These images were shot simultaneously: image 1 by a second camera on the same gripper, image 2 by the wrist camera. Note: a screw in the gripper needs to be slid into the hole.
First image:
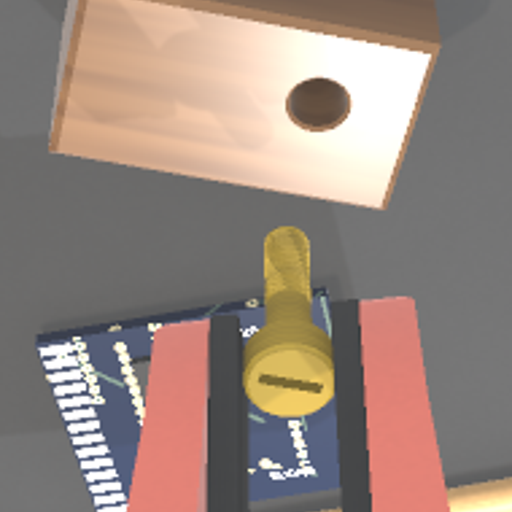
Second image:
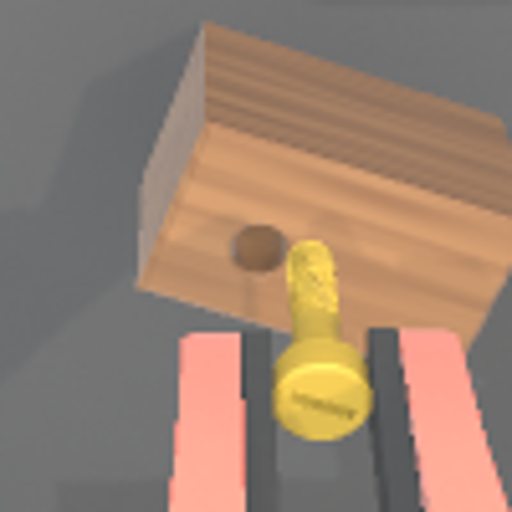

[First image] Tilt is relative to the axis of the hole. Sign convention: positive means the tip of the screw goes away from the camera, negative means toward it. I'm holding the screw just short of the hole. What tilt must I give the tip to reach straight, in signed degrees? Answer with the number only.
-3
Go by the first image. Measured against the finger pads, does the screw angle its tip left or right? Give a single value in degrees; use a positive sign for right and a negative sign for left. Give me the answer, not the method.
0
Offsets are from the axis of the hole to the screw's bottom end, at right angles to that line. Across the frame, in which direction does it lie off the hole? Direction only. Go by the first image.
left
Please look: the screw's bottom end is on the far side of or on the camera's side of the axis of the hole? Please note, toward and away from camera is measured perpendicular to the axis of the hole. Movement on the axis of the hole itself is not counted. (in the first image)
far side
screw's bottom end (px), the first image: (286, 243)
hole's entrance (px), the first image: (318, 104)
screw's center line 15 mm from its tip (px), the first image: (289, 349)
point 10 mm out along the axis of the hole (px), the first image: (322, 170)
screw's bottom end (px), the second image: (310, 259)
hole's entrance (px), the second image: (259, 251)
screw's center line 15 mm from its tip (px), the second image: (319, 369)
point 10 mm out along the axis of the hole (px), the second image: (262, 312)
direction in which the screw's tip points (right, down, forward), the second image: [0.02, -0.53, 0.85]
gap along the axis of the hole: 0.0114 m
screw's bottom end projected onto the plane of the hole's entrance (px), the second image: (303, 191)
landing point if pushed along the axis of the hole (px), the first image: (283, 166)
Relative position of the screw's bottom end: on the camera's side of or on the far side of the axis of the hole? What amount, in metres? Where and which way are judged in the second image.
camera's side, 0.0060 m
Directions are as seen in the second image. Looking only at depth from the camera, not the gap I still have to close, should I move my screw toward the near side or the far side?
Toward the far side.
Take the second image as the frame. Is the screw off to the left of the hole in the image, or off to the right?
It's off to the right.
